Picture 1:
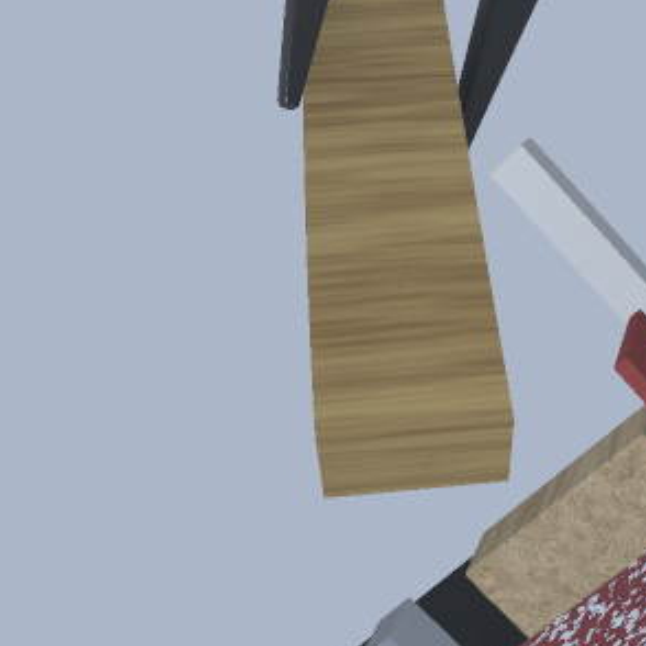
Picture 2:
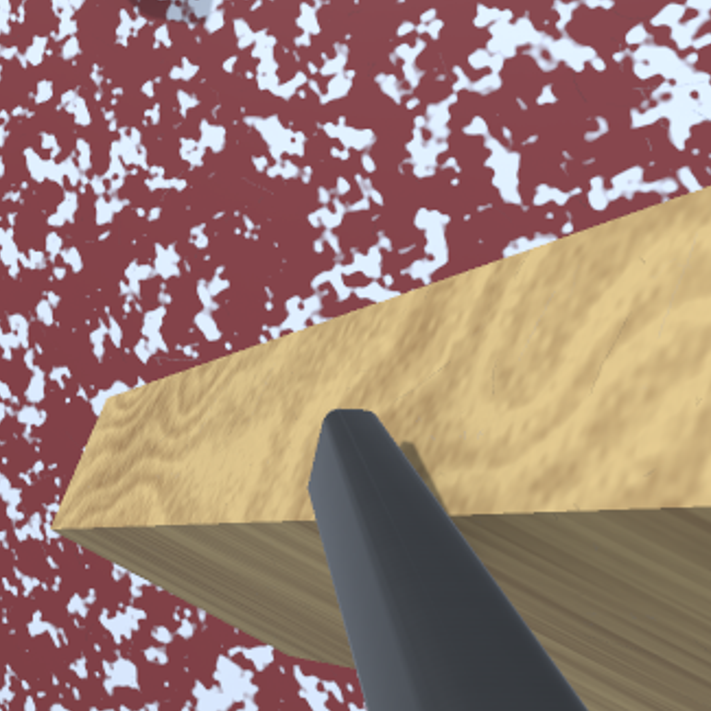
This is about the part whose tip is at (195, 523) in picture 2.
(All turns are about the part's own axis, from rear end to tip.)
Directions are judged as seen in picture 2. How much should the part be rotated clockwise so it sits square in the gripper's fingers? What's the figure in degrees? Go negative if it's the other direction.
-27

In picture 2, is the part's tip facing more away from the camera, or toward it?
Away
